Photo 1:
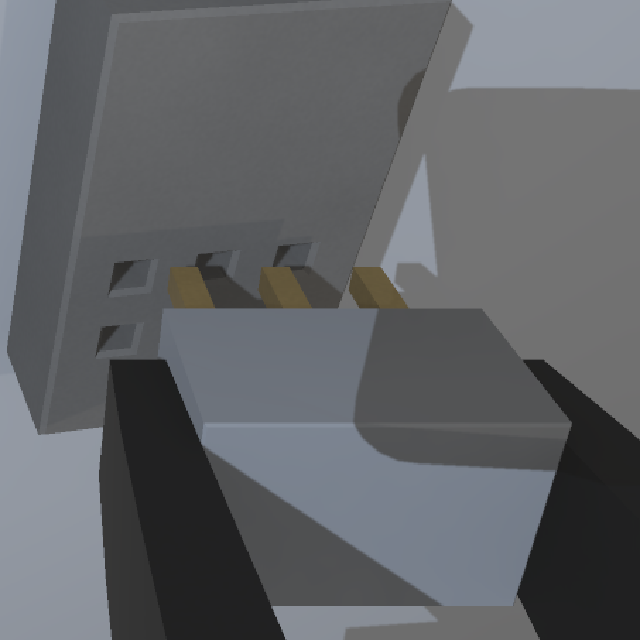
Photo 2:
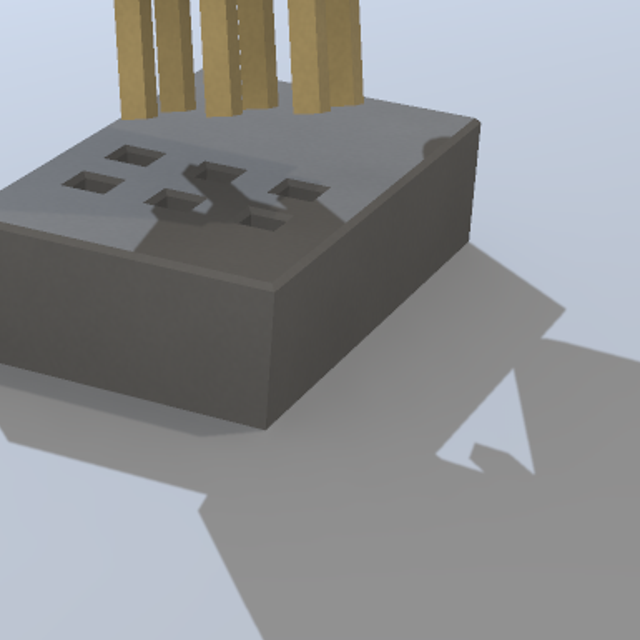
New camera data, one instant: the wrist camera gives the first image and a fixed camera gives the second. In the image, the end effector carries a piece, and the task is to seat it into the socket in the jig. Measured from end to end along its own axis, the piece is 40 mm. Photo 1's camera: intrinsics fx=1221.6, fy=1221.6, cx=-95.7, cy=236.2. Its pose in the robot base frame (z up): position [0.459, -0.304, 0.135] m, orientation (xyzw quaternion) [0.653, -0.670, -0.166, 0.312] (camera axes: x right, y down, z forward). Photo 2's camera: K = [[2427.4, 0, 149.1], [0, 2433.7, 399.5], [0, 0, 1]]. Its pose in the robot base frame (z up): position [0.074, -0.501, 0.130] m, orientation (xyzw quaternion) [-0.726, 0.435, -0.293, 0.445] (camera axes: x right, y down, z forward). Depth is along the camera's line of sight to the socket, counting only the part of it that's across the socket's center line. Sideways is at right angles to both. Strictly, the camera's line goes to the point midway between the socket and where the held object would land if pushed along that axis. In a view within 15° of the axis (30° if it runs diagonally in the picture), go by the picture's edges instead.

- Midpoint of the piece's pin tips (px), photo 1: (267, 317)
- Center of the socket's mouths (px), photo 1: (205, 301)
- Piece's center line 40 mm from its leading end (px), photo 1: (366, 519)
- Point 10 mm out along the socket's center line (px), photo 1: (234, 350)
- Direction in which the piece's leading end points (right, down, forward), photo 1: [0.00, -0.48, 0.88]
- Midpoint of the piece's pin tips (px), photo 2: (243, 111)
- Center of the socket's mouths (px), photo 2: (196, 186)
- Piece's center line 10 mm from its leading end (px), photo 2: (238, 33)
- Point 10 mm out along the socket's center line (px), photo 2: (200, 112)
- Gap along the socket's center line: 9 mm
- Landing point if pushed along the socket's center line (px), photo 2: (239, 180)
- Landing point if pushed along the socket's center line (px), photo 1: (238, 271)

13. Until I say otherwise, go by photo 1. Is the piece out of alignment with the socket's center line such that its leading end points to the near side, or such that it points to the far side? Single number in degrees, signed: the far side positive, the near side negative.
16.0

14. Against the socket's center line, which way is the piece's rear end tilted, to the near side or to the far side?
Near side

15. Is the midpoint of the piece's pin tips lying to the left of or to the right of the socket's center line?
Right

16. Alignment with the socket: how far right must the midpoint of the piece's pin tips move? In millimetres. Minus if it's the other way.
-6

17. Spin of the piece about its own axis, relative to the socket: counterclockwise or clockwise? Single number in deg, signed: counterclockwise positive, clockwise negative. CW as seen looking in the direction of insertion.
1.6

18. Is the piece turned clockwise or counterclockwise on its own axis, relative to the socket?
Counterclockwise

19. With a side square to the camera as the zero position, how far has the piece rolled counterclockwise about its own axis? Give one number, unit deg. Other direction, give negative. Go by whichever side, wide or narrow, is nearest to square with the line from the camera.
-29.1

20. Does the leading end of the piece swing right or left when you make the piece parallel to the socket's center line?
Left

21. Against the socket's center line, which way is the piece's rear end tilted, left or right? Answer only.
Left

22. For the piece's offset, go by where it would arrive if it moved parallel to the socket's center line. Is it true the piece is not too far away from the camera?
Yes

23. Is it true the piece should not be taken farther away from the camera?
No

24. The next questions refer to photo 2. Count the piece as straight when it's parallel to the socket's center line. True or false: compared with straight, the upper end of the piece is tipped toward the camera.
False

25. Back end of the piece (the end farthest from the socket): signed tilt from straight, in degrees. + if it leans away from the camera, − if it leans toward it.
15.2°

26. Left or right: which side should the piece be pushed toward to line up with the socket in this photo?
left

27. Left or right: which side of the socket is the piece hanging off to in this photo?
right
